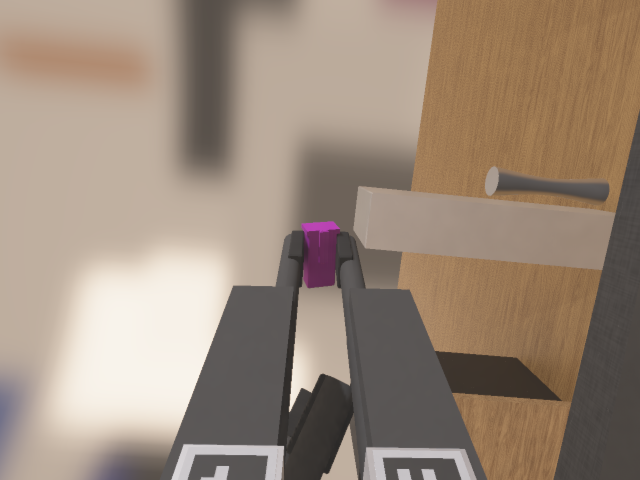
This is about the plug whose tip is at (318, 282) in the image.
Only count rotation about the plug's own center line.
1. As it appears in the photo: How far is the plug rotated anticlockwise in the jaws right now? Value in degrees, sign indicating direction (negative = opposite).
15.7
